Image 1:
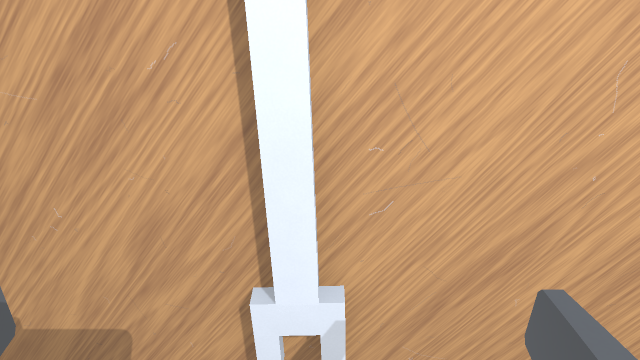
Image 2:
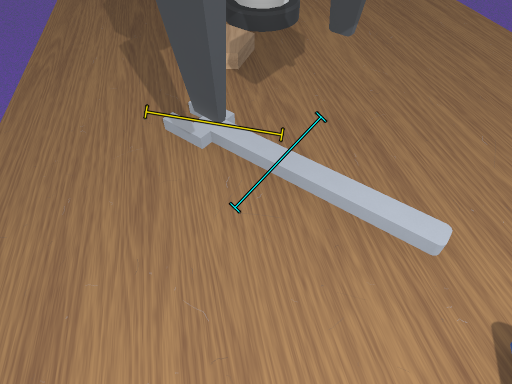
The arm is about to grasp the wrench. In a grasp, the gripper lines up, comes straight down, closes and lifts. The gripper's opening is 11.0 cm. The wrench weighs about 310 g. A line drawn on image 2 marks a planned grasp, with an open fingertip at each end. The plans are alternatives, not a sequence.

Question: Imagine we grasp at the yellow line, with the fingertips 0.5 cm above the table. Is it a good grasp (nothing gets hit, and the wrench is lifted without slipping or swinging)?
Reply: Yes.

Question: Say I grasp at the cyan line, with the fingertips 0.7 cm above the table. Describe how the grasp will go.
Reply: It's held firmly, and lifts cleanly.
